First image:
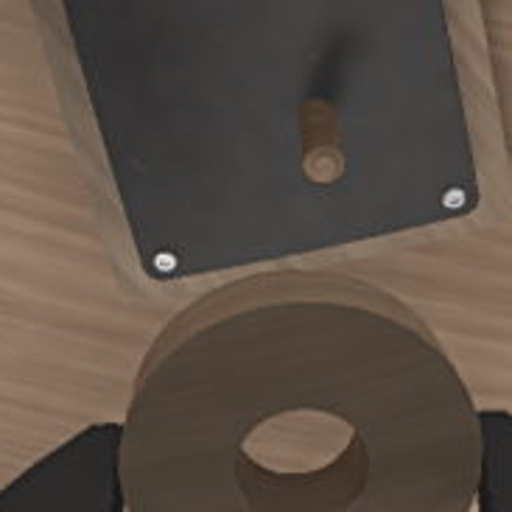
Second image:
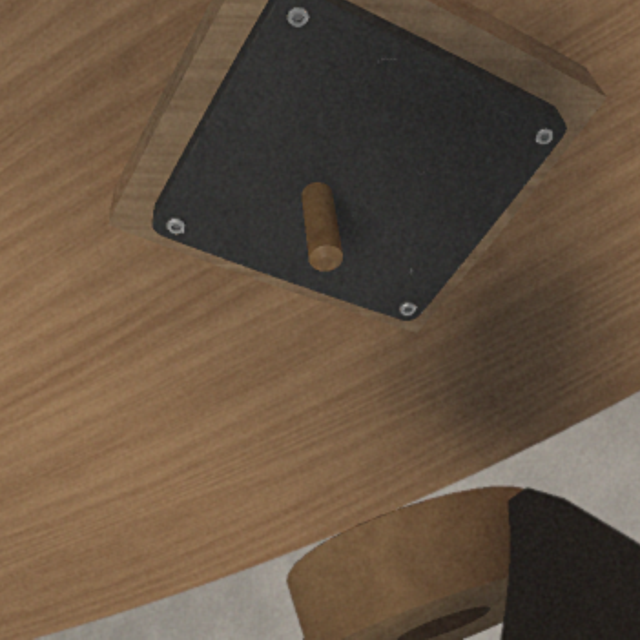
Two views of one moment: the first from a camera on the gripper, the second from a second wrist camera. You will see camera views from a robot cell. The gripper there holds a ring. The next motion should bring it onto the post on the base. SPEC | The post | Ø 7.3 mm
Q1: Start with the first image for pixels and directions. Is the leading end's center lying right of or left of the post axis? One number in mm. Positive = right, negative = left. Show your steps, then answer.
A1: Leading end at (295,421), post at (324,167)
Gap along the axis ≈ 72.5 mm
Pushed straight on, it lands at (277,169)
Its miss has a component of 47.0 px left
Scale that way ≈ 5.65 px/mm
Offset = 47.0 / 5.65 = 8.3 mm
So: -8.3
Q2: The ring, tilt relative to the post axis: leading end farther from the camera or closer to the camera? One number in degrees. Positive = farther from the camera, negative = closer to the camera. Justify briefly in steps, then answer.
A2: Leading end at (295,421)
10 mm back along its center line: (300,455)
If it were straight, that would be at (298,474)
The difference has a component of 16.8 px closer to the camera
At about 6.6 px/mm, that's 16.8 / 6.6 = 2.5 mm
Its back end leans asin(2.5 / 10) = 14° that way, so its leading end points farther from the camera
So: 14
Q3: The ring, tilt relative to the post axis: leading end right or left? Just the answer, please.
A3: Left
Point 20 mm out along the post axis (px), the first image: (333,219)
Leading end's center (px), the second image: (412,545)
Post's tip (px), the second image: (326,263)
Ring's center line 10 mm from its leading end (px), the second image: (435,604)
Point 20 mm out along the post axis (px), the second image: (336,331)
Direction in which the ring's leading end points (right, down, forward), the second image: [-0.32, -0.65, 0.68]
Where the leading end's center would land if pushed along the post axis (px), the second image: (352,239)
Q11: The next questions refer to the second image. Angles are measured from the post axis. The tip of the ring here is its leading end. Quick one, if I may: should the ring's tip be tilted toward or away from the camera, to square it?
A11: Away
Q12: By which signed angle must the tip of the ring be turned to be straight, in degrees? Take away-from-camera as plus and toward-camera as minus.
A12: +12°
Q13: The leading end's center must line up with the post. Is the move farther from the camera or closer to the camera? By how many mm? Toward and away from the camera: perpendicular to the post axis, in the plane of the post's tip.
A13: Farther, 5.6 mm
